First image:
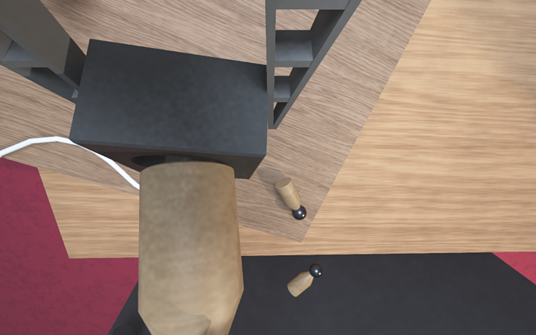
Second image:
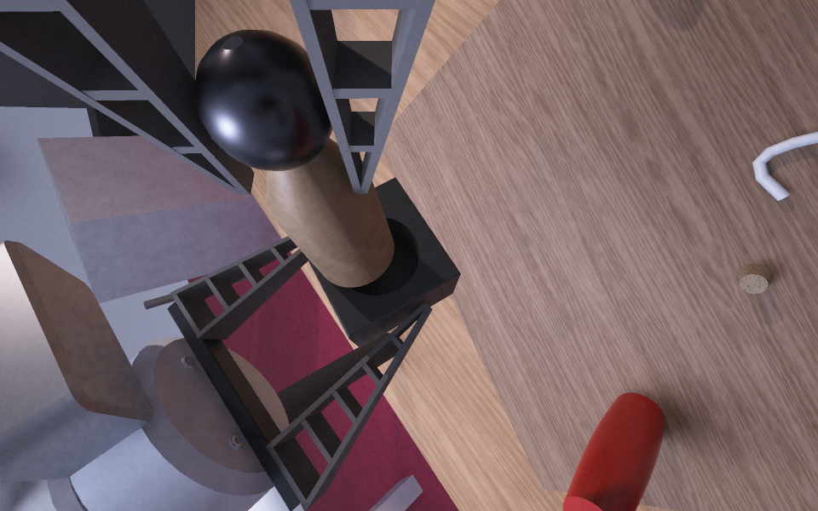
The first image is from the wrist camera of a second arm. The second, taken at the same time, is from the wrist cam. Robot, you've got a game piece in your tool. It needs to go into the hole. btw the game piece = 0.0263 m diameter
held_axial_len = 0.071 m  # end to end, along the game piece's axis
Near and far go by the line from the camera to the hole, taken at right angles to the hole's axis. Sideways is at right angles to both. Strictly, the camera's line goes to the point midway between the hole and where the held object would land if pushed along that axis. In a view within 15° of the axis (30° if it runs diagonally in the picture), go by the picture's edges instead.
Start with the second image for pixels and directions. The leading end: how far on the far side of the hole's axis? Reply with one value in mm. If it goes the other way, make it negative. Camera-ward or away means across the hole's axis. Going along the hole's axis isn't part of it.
+2.3
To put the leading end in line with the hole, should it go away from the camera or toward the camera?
Toward
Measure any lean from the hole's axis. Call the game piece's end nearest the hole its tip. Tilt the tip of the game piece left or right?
Left
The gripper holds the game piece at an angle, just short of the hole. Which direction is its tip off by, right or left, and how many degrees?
Right, 5 degrees
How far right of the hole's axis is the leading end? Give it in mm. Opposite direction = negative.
-6.5
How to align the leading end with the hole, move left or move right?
Right
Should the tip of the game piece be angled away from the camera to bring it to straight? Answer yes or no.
yes
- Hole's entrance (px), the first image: [182, 166]
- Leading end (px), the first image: [189, 172]
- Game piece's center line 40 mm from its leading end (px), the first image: [195, 320]
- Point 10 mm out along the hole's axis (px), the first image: [178, 197]
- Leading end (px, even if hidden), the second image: [355, 251]
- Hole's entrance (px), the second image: [377, 254]
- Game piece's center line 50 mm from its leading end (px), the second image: [290, 141]
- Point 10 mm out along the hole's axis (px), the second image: [374, 242]
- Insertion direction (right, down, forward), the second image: [0.00, 0.36, 0.93]
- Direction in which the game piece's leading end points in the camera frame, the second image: [0.12, 0.44, 0.89]
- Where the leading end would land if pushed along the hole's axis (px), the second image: [357, 254]
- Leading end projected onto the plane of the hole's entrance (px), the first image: [190, 163]
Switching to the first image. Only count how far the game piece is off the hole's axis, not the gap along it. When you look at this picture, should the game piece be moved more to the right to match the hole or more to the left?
left
